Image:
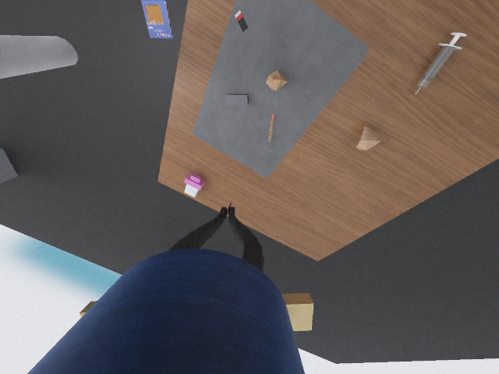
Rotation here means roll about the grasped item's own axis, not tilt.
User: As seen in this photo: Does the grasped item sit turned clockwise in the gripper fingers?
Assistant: yes

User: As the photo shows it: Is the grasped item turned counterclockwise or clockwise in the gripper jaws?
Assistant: clockwise

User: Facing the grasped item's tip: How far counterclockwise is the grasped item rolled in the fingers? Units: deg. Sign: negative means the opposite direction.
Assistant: 18
